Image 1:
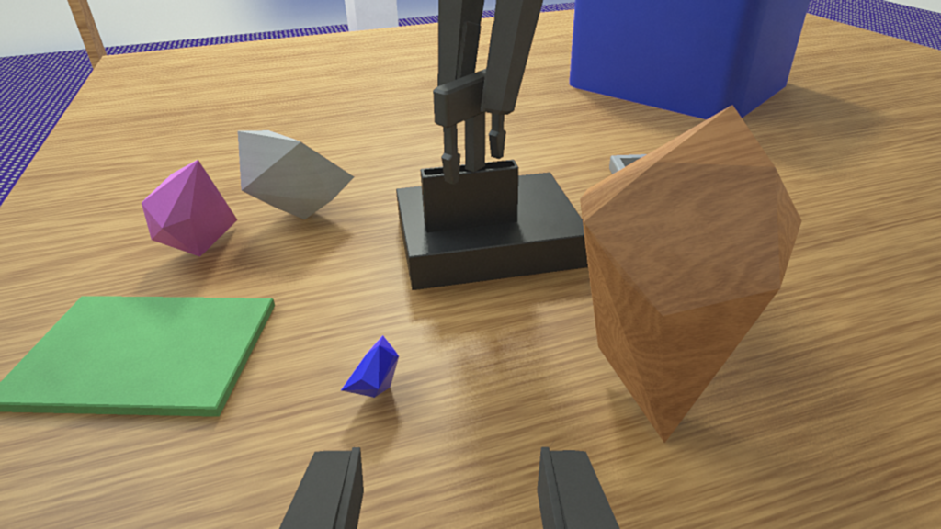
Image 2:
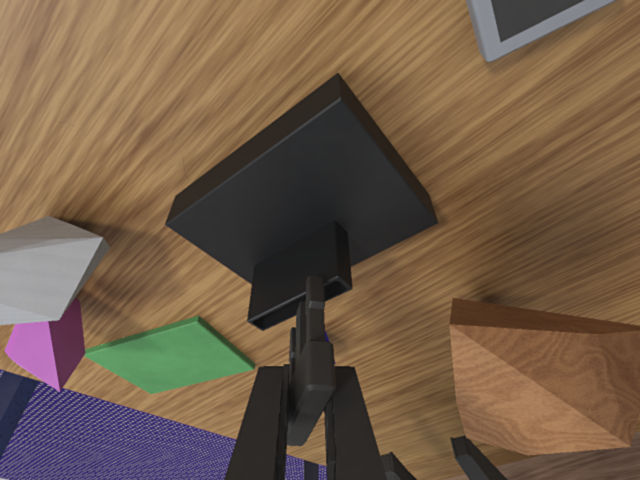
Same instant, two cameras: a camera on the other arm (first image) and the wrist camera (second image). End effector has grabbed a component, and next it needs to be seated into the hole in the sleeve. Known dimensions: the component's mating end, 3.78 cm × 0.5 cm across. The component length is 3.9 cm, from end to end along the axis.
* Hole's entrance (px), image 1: (469,167)
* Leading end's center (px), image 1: (475,168)
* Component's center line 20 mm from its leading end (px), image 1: (475,123)
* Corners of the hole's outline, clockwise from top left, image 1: (423,169), (512,160), (515,166), (424,175)
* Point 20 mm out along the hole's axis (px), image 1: (468,123)
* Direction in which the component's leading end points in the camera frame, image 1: [0.01, 0.82, 0.57]
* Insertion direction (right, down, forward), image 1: [0.02, 0.82, 0.57]
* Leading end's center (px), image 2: (305,307)
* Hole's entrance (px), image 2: (297,306)
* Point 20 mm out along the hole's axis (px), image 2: (295,358)
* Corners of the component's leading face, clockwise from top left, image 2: (308,275), (323,277), (302,333), (289,332)
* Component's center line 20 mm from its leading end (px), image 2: (305,359)
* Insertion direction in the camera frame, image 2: [-0.02, -0.71, 0.70]
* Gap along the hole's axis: 0.3 mm
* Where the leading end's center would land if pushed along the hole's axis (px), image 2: (305,306)
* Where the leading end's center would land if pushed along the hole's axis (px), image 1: (475,169)
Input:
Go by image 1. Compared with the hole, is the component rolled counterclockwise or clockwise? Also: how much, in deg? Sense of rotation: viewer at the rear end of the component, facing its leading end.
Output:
Counterclockwise, 39 deg
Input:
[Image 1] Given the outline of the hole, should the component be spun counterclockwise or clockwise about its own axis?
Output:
Clockwise
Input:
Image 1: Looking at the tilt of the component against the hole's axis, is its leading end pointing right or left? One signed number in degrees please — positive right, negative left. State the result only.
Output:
-1
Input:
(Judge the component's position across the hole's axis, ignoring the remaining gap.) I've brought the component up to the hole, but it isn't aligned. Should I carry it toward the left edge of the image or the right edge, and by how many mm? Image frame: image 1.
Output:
The left edge, 2.5 mm
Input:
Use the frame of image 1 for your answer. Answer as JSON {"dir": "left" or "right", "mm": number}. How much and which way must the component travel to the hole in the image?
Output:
{"dir": "left", "mm": 2.5}
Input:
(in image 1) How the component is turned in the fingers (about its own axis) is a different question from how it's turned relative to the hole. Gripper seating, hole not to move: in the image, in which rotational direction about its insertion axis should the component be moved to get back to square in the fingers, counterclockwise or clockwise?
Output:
Counterclockwise
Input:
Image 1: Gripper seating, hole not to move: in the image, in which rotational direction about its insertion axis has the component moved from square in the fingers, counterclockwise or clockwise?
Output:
Clockwise
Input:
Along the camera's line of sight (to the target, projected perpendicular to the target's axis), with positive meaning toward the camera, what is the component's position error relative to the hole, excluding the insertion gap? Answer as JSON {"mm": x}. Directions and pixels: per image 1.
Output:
{"mm": 1.2}
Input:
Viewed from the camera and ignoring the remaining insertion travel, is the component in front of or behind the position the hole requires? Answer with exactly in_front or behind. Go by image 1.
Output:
in_front
